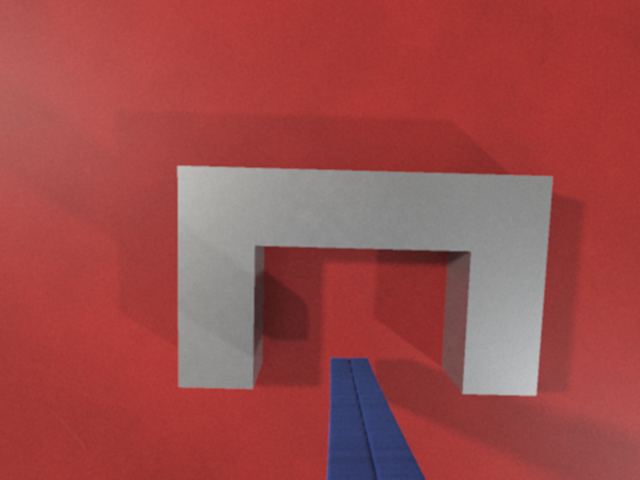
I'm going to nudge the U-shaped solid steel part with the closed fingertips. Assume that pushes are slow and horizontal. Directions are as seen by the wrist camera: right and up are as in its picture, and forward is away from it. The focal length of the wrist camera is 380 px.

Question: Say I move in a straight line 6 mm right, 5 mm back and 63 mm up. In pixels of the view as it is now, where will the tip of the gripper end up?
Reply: (368, 194)

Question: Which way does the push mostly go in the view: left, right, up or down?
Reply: up

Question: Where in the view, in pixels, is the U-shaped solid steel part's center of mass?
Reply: (359, 256)

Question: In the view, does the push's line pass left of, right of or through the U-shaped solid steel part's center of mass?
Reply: Through it

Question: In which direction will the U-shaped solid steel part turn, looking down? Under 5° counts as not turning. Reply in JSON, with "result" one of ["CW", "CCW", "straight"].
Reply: {"result": "straight"}
